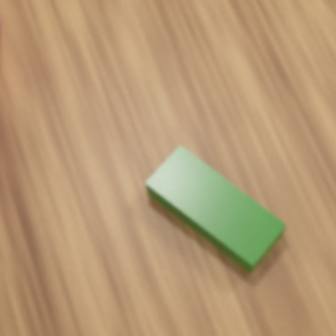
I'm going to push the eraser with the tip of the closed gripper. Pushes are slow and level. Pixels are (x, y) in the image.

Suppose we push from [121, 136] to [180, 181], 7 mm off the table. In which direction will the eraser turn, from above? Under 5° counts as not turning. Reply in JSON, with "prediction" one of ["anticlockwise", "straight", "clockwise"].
{"prediction": "straight"}
